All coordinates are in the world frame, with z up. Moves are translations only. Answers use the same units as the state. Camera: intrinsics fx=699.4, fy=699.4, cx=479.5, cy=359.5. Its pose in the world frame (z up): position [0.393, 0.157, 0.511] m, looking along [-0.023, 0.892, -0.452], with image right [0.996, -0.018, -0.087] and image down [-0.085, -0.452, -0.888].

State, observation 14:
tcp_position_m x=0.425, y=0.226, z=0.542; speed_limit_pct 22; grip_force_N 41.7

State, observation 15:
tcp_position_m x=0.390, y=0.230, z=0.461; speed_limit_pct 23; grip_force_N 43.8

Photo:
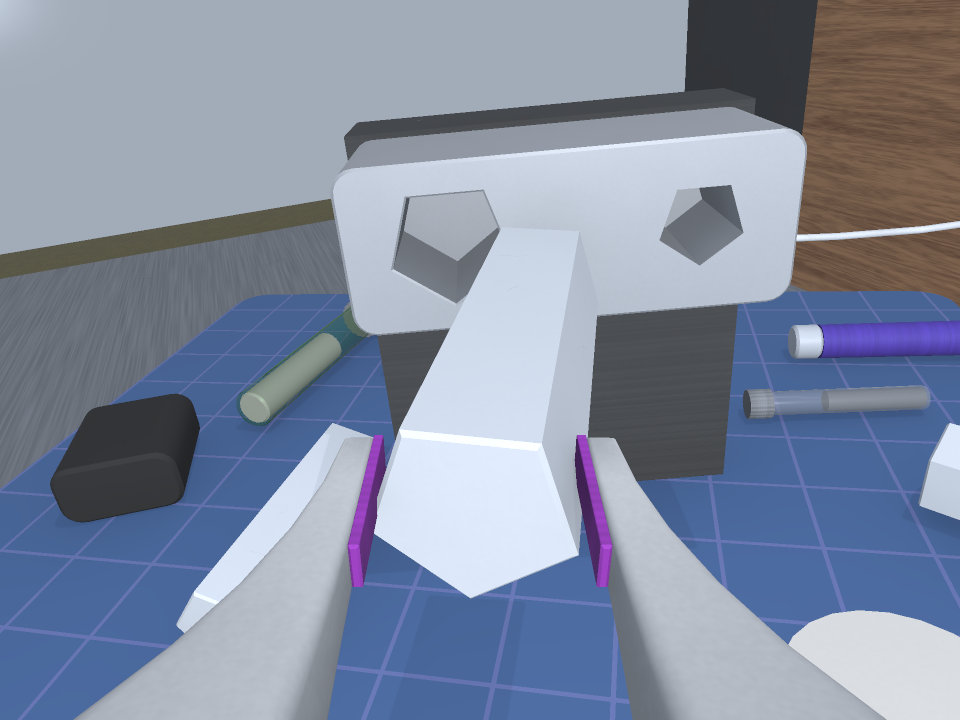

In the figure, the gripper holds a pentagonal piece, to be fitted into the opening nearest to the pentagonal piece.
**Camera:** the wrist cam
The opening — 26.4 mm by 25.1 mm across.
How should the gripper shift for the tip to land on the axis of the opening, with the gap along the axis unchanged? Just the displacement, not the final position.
x=-0.018, y=0.000, z=0.005
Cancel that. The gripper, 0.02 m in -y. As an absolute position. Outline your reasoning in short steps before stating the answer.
Now at x=0.390, y=0.230, z=0.461
Move by x=0.000, y=-0.020, z=0.000
x: 0.390 + 0.000 = 0.390
y: 0.230 - 0.020 = 0.210
z: 0.461 + 0.000 = 0.461
Final answer: x=0.390, y=0.210, z=0.461
